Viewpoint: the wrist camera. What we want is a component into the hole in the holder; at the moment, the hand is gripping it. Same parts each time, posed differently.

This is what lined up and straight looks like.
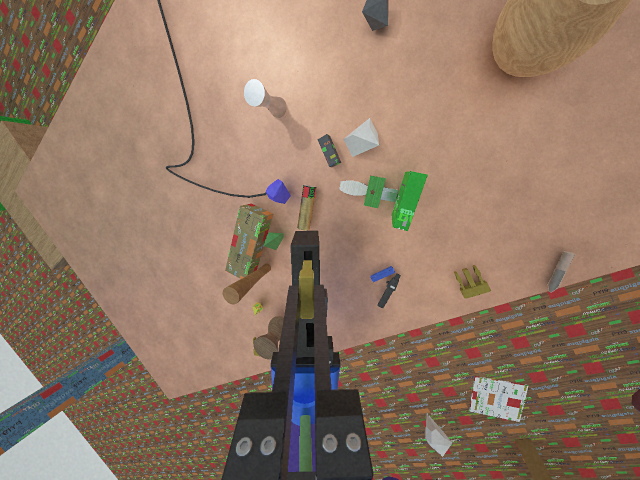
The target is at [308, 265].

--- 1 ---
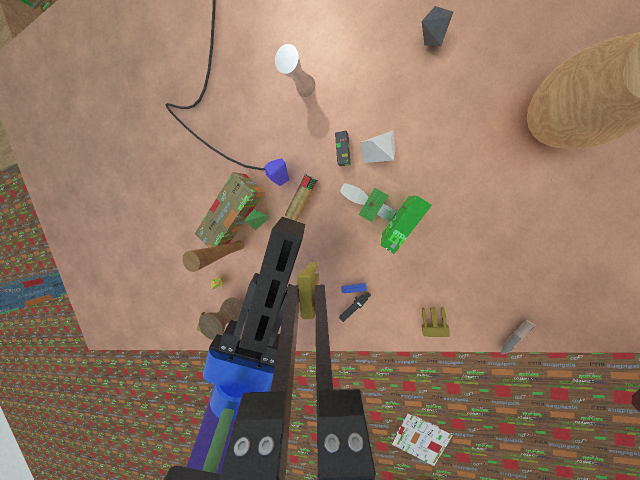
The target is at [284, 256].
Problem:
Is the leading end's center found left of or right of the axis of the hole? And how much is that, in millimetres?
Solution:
right, 31 mm
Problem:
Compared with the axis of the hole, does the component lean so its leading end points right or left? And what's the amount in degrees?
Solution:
right, 10°
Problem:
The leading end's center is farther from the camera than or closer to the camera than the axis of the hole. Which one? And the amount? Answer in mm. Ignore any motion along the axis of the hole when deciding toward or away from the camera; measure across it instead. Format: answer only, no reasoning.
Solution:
farther, 11 mm
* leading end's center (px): [314, 276]
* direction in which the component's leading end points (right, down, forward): [0.14, -0.23, 0.96]

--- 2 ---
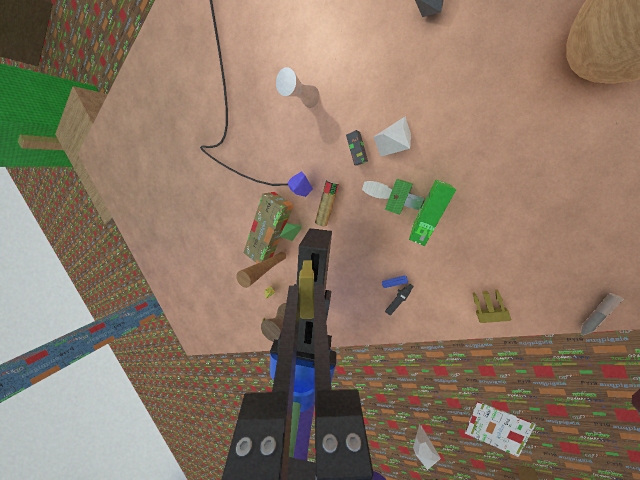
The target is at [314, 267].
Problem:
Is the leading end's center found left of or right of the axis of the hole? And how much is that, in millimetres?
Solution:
left, 3 mm
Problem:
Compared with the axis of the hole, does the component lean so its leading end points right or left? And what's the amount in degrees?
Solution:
left, 7°
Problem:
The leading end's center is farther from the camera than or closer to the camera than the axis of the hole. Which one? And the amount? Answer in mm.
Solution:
closer, 3 mm
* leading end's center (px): [308, 275]
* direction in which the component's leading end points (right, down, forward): [-0.03, -0.26, 0.96]

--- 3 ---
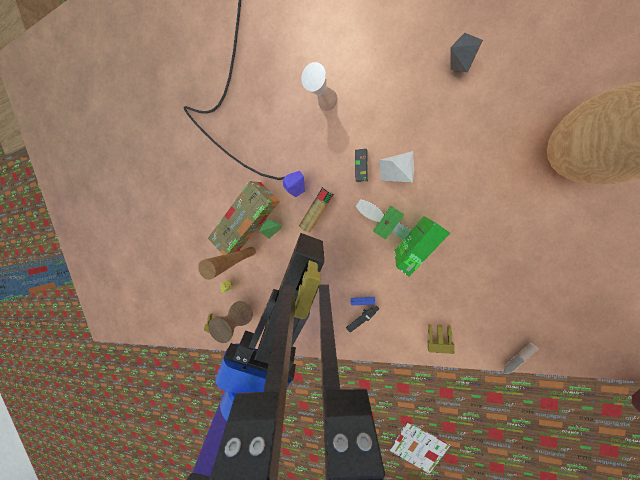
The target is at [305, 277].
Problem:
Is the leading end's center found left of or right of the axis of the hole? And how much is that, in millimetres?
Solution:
right, 2 mm
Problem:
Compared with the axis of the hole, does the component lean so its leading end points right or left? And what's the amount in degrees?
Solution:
left, 1°
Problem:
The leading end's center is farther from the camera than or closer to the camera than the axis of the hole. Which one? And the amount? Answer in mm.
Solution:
closer, 6 mm
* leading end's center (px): [308, 275]
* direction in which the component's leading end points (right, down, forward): [-0.03, -0.25, 0.97]

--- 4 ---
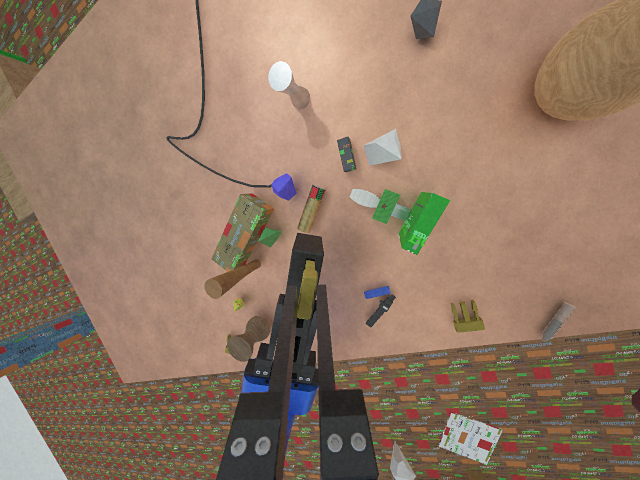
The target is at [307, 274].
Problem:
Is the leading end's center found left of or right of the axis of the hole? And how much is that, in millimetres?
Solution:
0 mm
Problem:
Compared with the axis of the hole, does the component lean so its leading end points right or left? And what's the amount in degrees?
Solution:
0°
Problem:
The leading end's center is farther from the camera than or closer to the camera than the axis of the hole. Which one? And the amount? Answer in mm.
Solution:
0 mm
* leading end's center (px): [308, 275]
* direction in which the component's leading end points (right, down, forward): [-0.03, -0.26, 0.96]

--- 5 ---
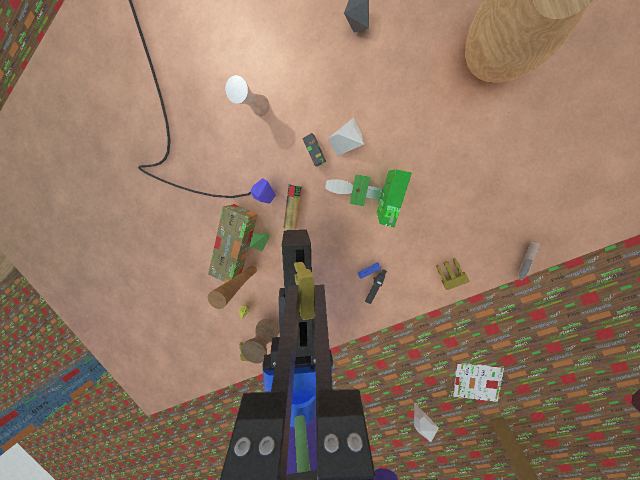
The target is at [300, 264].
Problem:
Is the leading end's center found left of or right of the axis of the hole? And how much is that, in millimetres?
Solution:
left, 3 mm
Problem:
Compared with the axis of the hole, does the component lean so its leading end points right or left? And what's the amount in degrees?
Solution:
left, 7°
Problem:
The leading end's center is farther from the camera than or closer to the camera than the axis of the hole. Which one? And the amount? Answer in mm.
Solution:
farther, 3 mm
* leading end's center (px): [298, 276]
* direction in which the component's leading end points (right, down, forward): [-0.25, -0.22, 0.94]
